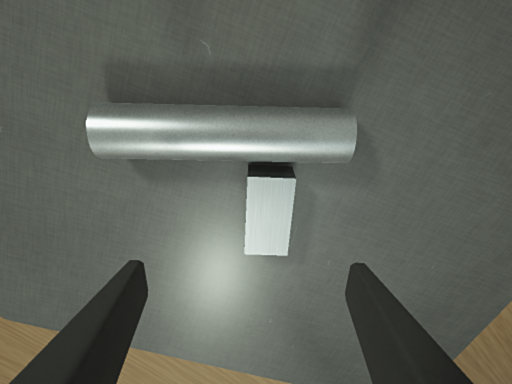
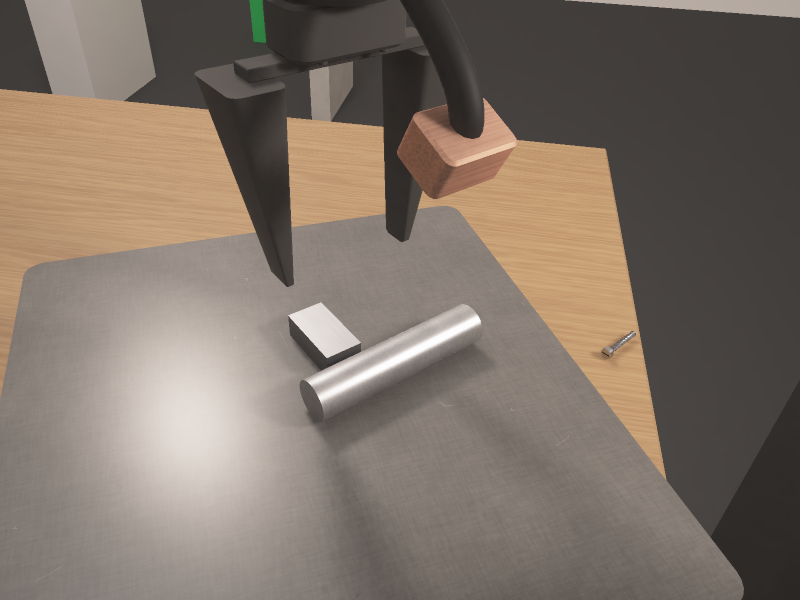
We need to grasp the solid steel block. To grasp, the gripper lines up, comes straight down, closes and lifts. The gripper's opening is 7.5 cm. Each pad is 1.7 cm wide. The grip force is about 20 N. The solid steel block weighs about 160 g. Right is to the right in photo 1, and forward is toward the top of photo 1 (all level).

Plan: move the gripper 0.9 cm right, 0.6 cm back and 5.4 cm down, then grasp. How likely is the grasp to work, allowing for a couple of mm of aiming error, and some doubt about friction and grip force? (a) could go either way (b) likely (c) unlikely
a
